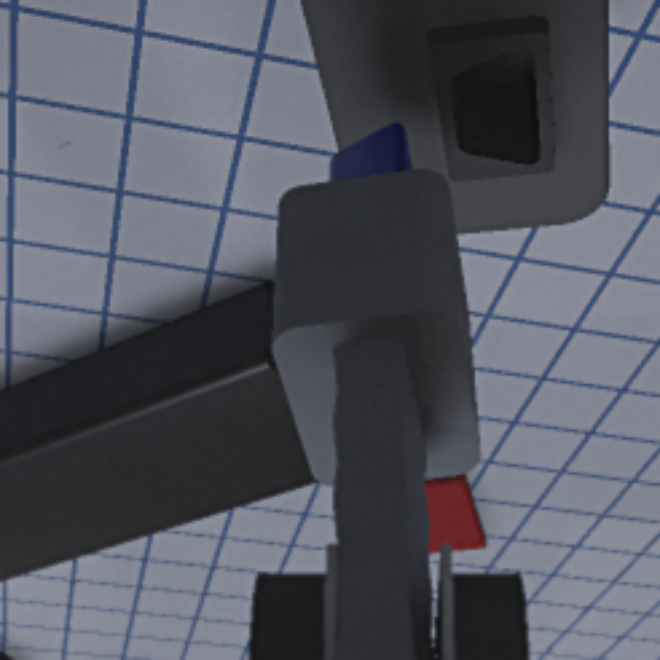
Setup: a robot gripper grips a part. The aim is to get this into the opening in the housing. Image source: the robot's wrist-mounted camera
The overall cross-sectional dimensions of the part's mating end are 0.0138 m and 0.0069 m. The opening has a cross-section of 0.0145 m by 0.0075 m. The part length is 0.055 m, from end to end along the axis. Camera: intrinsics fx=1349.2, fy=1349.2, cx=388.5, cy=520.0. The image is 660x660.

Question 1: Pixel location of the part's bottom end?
(376, 188)
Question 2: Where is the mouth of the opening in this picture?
(495, 112)
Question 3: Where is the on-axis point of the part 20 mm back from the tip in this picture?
(380, 357)
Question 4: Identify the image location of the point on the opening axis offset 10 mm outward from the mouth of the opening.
(499, 199)
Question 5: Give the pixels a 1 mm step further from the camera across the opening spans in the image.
8.2
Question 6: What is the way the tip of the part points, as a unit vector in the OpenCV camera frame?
[-0.02, -0.80, 0.59]
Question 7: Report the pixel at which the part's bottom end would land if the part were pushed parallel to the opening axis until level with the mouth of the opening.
(376, 119)
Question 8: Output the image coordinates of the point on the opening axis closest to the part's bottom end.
(498, 181)
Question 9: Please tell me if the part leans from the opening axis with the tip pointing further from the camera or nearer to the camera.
Further
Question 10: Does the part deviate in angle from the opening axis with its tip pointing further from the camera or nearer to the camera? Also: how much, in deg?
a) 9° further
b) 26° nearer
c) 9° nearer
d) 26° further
a
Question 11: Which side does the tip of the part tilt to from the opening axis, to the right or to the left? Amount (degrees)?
2° left
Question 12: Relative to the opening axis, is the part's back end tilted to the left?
No
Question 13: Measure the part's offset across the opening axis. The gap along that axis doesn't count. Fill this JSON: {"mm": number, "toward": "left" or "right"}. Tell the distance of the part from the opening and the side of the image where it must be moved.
{"mm": 10.6, "toward": "right"}
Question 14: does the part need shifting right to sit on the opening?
yes
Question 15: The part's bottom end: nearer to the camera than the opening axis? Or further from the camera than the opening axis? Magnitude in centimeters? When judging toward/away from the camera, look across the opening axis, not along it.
0.04 cm further
